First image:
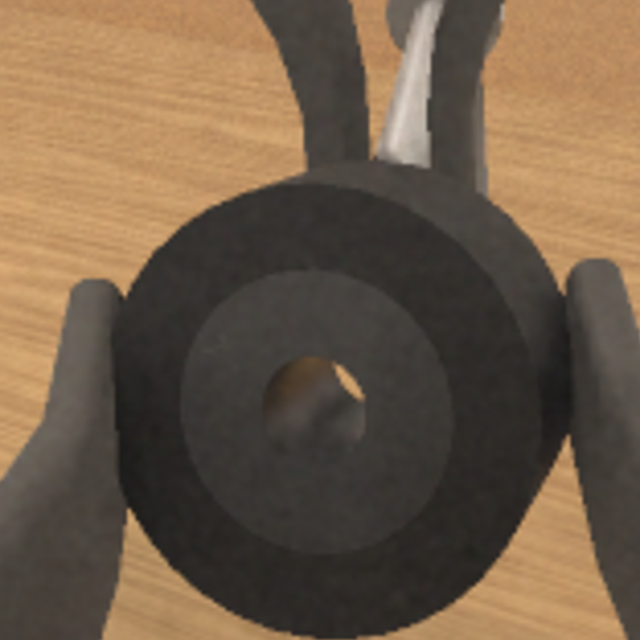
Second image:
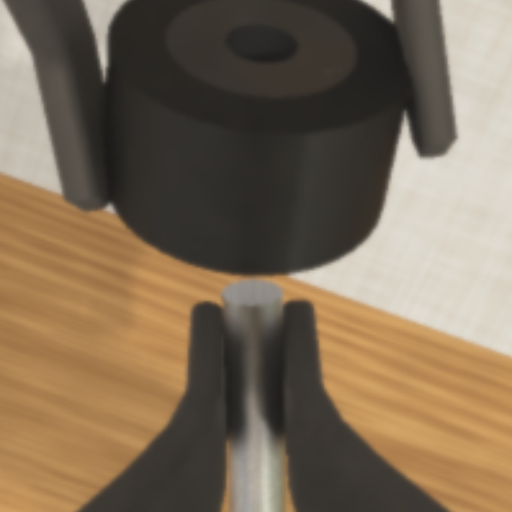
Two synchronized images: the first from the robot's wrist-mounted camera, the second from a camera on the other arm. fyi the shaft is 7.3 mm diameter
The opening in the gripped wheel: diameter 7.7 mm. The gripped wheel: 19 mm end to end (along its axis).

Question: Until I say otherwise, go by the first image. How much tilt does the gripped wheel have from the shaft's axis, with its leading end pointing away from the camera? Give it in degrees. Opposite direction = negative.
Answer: 17
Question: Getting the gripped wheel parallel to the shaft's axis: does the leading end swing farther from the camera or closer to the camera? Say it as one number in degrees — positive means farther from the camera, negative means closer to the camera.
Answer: -17
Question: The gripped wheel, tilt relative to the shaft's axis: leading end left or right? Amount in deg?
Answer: Right, 11°
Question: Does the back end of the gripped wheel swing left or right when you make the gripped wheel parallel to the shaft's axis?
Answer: Right
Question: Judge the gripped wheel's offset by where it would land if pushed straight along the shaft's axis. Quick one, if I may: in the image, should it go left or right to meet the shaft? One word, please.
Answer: left
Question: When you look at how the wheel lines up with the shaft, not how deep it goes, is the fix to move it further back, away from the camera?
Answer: No
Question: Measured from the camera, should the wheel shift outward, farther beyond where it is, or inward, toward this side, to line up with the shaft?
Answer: Inward
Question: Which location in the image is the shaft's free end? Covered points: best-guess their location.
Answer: (387, 260)
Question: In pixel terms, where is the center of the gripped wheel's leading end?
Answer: (379, 358)
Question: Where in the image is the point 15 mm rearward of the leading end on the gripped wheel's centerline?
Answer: (329, 398)
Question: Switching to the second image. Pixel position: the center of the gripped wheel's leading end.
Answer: (244, 185)
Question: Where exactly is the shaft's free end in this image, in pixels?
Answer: (252, 292)
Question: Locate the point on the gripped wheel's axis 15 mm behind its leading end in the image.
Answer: (257, 76)
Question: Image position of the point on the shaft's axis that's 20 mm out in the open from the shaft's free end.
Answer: (248, 130)
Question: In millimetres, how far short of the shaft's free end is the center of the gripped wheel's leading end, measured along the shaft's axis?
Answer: 13 mm
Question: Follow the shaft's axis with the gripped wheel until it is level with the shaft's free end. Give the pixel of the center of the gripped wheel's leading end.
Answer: (247, 284)
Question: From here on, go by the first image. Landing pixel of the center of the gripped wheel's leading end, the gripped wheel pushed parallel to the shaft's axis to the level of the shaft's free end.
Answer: (395, 284)
